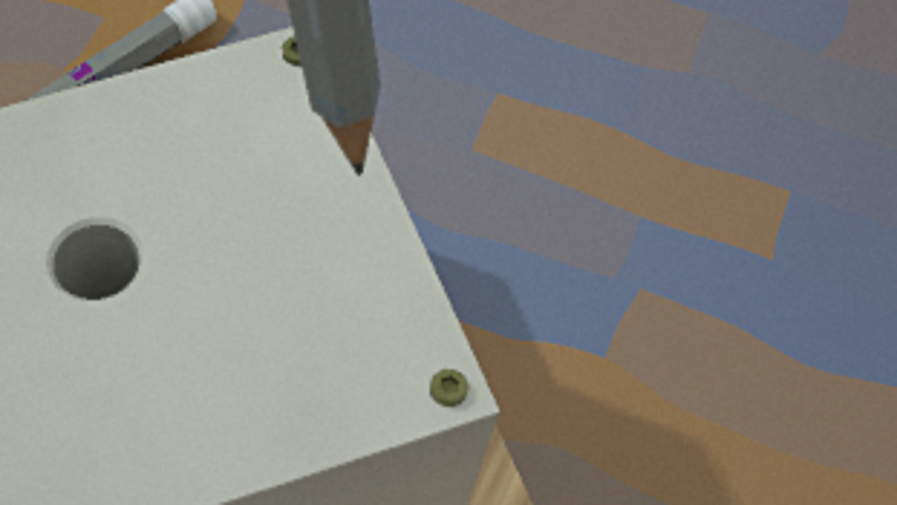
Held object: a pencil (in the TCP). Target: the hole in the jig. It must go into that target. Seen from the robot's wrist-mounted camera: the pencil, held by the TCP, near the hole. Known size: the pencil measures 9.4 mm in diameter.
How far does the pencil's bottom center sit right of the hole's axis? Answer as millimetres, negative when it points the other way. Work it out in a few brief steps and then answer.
Bottom at (359, 172), hole at (95, 258)
Gap along the axis ≈ 18.6 mm
Pushed straight in, it lands at (354, 242)
Its miss has a component of 259.0 px right
Scale that way ≈ 6.69 px/mm
Offset = 259.0 / 6.69 = 38.7 mm
Answer: 38.7
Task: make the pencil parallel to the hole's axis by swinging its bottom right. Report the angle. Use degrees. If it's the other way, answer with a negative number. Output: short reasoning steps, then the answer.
Bottom at (359, 172)
30 mm back along its center line: (333, 29)
If it were straight, that would be at (370, 26)
The difference has a component of 36.1 px left
At about 8.53 px/mm, that's 36.1 / 8.53 = 4.2 mm
Its upper end leans asin(4.2 / 30) = 8° that way, so its bottom points right
Answer: -8
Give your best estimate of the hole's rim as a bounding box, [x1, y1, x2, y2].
[52, 222, 138, 297]
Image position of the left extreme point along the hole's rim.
(52, 263)
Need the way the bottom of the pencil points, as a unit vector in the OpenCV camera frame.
[0.15, 0.45, 0.88]
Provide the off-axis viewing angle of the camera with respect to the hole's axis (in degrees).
32 degrees
